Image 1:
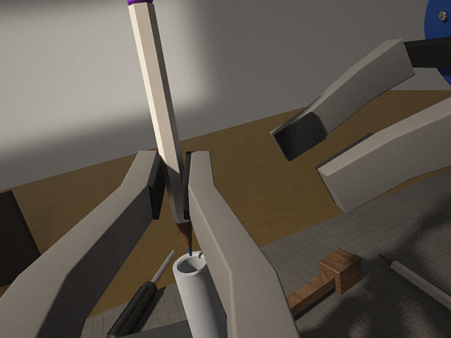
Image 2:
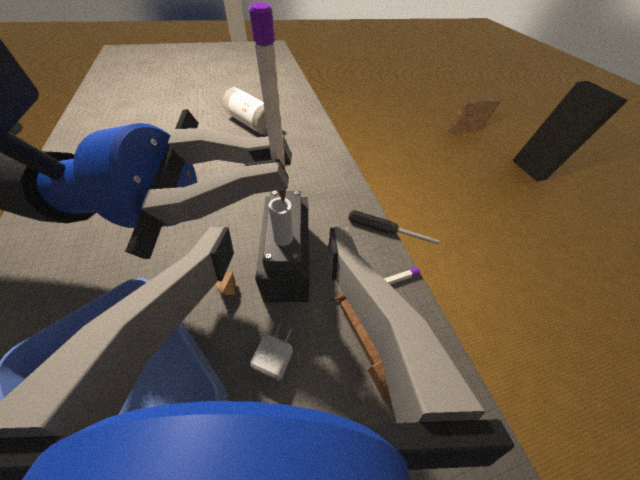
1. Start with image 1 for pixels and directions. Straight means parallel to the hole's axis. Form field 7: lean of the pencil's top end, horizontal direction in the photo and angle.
Right, 3°

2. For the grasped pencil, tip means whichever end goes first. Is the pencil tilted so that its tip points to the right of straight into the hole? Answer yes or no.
no

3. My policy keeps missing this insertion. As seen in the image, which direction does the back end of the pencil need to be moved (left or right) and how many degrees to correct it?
Left, 3 degrees

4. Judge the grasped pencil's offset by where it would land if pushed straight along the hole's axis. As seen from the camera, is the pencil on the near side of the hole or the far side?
far
